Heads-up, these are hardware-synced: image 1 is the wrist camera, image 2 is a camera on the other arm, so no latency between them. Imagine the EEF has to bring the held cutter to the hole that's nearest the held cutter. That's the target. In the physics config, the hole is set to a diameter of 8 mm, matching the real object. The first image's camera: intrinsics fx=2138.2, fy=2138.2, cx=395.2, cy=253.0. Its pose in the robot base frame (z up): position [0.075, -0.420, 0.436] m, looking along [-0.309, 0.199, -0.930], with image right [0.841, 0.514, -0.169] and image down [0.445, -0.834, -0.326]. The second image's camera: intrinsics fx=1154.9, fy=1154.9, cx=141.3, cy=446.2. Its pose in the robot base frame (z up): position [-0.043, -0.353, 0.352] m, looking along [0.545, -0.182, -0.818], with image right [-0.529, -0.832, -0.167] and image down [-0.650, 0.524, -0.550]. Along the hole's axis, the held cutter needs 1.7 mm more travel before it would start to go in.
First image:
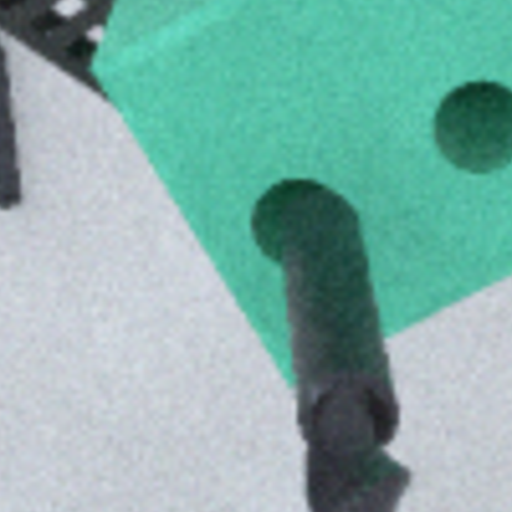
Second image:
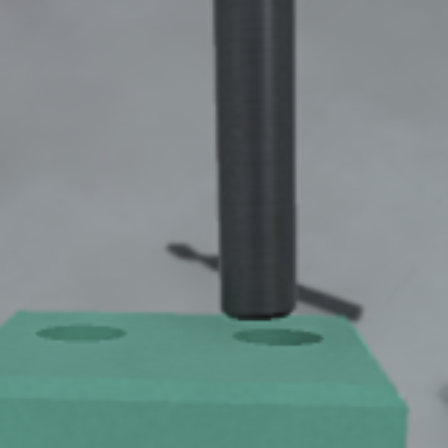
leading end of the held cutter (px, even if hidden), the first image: x=319, y=225
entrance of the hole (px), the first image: x=298, y=223
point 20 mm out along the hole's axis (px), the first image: x=296, y=314
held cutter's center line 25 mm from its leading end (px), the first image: x=336, y=339
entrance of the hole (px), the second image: x=277, y=336
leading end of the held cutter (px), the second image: x=258, y=316
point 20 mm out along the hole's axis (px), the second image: x=287, y=97
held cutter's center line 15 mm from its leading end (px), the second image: x=255, y=138
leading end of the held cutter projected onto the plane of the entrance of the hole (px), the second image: x=257, y=335
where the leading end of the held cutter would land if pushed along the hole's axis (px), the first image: x=319, y=218

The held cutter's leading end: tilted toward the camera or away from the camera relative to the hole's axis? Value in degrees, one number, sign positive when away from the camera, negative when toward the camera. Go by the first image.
1

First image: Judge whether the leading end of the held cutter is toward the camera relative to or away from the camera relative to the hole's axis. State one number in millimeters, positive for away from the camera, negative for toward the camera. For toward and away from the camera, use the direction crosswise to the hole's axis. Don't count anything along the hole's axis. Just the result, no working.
-0.5

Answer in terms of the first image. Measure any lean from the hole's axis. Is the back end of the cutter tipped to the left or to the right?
right

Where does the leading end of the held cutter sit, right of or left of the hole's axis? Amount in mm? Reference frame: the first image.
right, 1.7 mm

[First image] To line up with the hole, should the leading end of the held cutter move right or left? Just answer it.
left
